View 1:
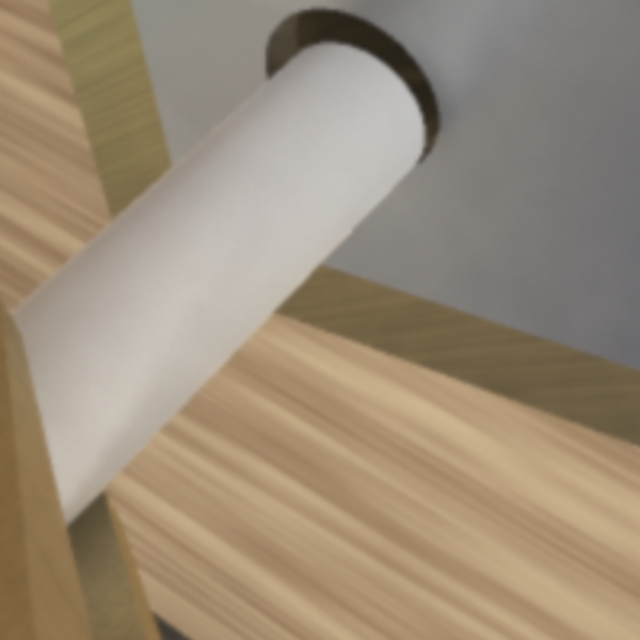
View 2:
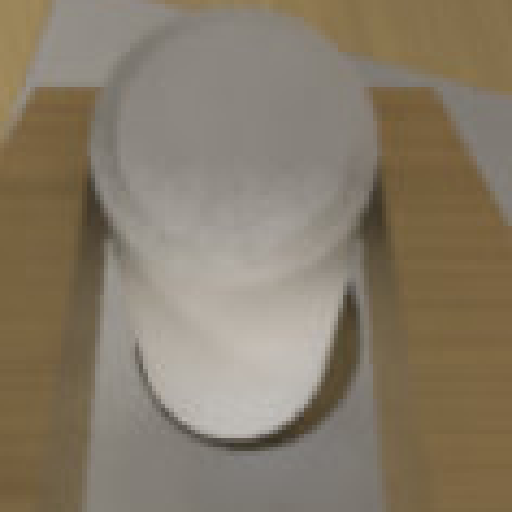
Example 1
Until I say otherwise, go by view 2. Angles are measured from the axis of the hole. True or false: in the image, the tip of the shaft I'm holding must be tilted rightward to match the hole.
True

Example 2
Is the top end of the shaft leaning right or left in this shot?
Right.

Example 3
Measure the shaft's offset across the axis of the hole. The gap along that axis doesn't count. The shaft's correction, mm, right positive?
1.5 mm

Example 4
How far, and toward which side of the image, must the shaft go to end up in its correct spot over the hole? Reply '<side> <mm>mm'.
right 1.5mm

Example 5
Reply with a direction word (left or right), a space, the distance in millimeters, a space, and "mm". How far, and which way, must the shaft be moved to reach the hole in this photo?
right 1.5 mm

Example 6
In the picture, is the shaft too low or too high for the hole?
It's too low in the picture.
